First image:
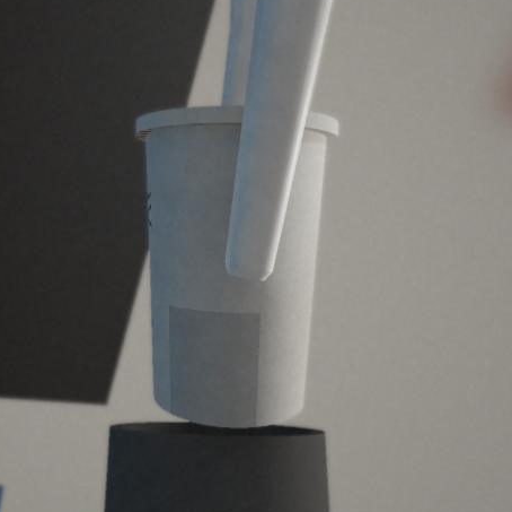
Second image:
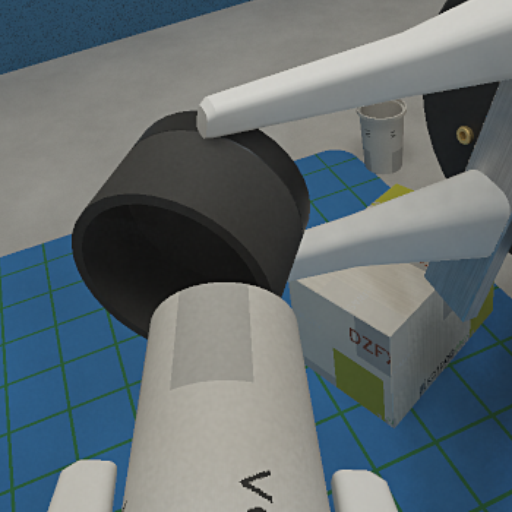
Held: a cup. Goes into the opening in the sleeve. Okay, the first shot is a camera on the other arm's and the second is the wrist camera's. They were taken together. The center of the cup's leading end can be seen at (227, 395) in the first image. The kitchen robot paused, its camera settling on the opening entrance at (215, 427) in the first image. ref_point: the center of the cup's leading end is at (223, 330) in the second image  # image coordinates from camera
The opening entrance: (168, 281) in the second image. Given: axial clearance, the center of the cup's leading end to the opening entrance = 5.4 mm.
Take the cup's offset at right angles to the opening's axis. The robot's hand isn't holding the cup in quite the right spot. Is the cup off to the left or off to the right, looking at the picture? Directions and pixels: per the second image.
It's off to the right.

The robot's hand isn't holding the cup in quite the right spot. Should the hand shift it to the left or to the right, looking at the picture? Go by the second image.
It should shift it to the left.

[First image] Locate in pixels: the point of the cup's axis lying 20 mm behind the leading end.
(231, 263)

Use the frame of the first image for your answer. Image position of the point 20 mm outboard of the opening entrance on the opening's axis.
(216, 310)

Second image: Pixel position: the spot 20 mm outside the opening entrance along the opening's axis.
(109, 388)

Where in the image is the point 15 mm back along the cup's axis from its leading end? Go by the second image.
(224, 430)

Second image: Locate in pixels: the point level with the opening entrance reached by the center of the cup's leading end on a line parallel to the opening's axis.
(235, 302)

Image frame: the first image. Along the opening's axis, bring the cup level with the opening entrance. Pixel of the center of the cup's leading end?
(227, 433)

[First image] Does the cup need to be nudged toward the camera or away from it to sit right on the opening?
Away from it

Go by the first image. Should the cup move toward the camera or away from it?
away

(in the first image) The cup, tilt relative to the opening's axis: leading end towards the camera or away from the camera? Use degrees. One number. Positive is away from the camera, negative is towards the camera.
+20.6

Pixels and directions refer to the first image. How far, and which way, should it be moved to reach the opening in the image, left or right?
2 mm left

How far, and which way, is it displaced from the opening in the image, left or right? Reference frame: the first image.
2 mm right
